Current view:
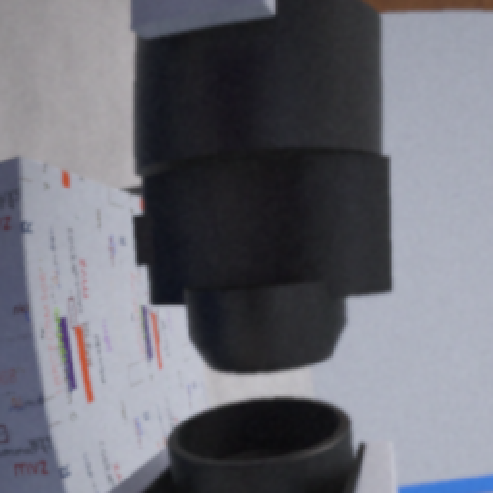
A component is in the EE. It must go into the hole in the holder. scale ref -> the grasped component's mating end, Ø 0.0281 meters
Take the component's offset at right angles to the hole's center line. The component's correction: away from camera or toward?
Toward the camera.
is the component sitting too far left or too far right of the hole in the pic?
too far right
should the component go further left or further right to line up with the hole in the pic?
further left
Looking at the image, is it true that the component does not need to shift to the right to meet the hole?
Yes
